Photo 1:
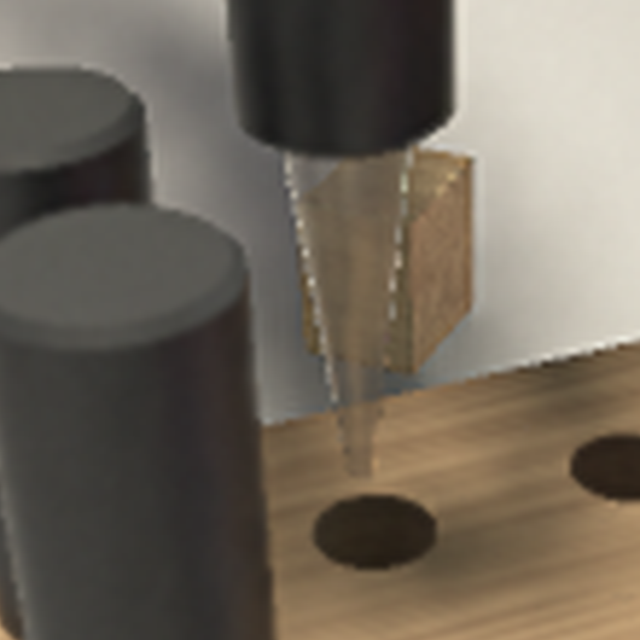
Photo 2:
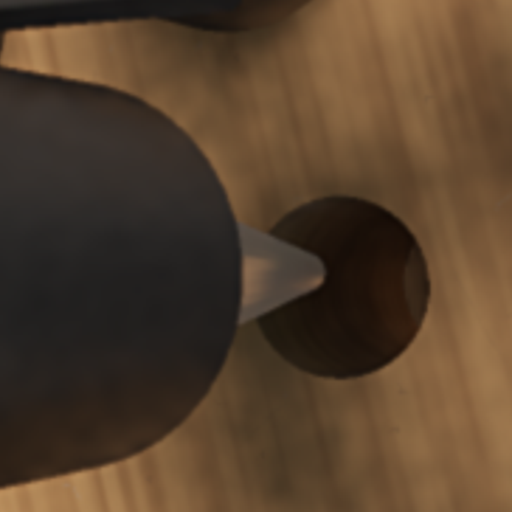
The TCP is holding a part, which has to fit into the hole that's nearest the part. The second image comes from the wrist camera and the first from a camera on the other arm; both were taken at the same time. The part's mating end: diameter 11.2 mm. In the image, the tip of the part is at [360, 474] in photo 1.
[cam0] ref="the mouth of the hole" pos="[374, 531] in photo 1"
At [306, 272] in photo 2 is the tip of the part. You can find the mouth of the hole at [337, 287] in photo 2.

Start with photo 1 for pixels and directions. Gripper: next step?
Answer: Shift the part 1.1 mm right. Then guide it straight in.
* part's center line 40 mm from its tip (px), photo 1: [343, 61]
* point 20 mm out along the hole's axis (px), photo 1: [367, 348]
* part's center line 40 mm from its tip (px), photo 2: [18, 276]
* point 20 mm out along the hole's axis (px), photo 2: [224, 292]
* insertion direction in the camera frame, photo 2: [0.53, -0.03, 0.85]
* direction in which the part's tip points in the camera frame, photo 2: [0.52, -0.03, 0.86]
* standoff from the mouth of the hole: 6.5 mm
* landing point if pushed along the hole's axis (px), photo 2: [340, 271]
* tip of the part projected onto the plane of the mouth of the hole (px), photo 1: [363, 530]
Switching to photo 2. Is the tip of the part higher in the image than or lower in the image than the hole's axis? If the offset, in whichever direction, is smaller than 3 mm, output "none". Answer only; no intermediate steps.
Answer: none
